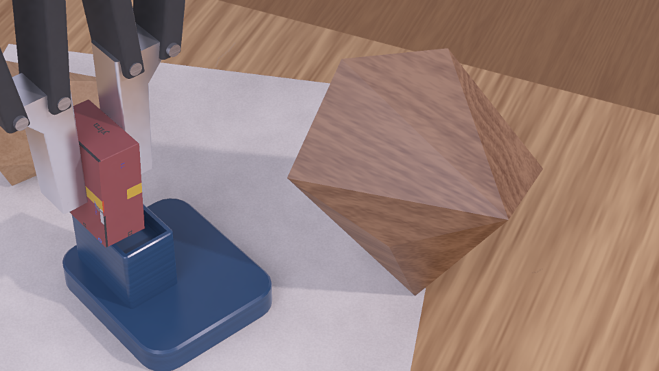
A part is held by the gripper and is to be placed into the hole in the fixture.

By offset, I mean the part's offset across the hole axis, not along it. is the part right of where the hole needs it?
no
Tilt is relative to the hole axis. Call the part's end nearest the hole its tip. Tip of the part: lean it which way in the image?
Right
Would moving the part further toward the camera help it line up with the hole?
No
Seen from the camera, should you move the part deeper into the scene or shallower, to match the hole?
Deeper
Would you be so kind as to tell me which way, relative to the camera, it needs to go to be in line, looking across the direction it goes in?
Away from the camera
